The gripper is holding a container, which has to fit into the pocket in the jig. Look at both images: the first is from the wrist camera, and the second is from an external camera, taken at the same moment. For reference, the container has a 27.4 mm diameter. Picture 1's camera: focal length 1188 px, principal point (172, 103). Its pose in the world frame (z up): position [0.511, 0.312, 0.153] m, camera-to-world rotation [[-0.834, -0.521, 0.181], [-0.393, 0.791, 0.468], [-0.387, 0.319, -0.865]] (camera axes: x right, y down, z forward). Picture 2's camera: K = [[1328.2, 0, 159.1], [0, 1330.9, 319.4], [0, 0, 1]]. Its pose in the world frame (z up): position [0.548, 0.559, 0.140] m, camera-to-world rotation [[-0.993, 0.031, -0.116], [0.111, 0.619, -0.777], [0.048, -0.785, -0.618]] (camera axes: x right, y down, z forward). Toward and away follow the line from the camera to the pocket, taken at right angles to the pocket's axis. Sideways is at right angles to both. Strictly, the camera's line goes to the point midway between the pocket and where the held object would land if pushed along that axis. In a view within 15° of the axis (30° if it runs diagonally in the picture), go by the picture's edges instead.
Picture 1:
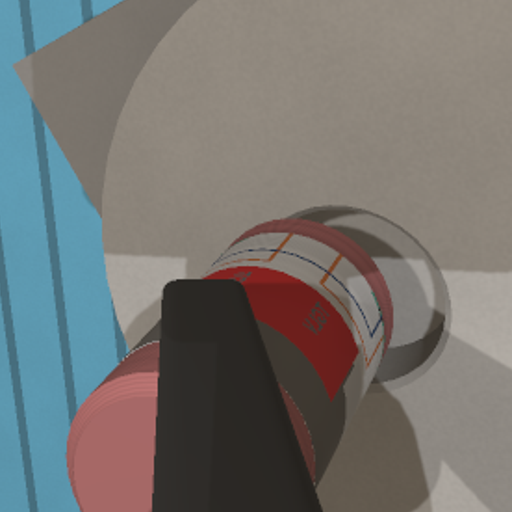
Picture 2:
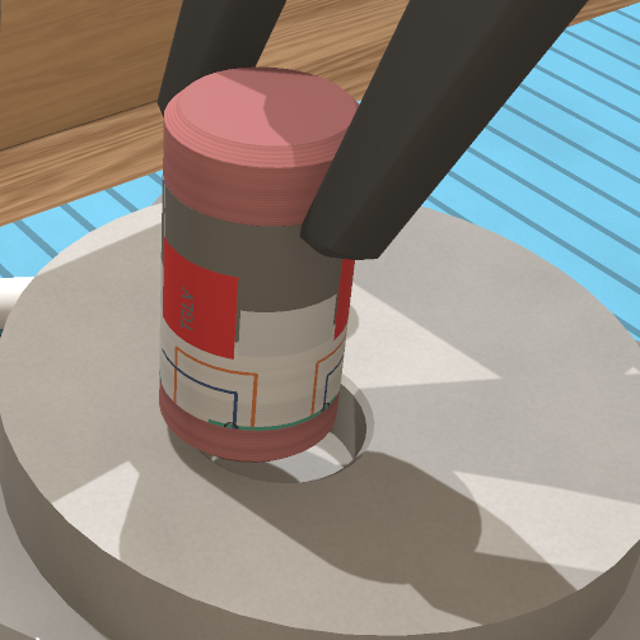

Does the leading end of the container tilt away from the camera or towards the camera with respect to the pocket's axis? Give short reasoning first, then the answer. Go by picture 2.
If it were straight, the container would be seen about 48° from end-on
It's seen about 51° from end-on
Its back end leans 51 - 48 = 3° away from the camera, so its leading end points towards the camera
So: Towards
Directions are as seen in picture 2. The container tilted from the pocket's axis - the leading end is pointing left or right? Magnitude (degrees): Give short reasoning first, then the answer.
Leading end at (247, 412)
50 mm back along its center line: (266, 119)
If it were straight, that would be at (280, 129)
The difference has a component of 15.8 px left
At about 7.59 px/mm, that's 15.8 / 7.59 = 2.1 mm
Its back end leans asin(2.1 / 50) = 2° that way, so its leading end points right
So: 2° right
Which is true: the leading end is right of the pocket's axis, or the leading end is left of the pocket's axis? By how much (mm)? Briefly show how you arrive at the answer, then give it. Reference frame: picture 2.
Leading end at (247, 412), pocket at (275, 412)
Gap along the axis ≈ 2.4 mm
Pushed straight in, it lands at (245, 423)
Its miss has a component of 28.4 px left
Scale that way ≈ 6.41 px/mm
Offset = 28.4 / 6.41 = 4.4 mm
So: 4.4 mm left
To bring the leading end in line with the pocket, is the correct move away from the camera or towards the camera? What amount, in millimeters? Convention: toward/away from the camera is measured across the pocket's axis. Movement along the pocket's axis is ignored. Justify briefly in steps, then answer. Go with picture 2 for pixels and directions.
Picture 2: leading end at (247, 412), pocket at (275, 412)
Picture 1: leading end at (305, 300), pocket at (346, 301)
Let g be the gap along the axis, d the offset away from picture 2's camera, and s the offset to the right in picture 2
s ≈ -4.4 mm
In picture 2 it looks -0.6 mm out along the axis: 0.75 g + 0.66 d + 0.01 s = -0.6
In picture 1 it looks 3.0 mm out along the axis: 0.53 g - 0.81 d + 0.26 s = 3.0
Solving: g = 2.4 mm, d = -3.6 mm
So: 3.6 mm away
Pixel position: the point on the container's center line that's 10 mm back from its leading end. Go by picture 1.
(285, 329)
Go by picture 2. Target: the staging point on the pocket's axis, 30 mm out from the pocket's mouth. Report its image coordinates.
(297, 257)
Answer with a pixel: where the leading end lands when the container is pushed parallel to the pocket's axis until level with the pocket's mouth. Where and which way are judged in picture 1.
(310, 293)
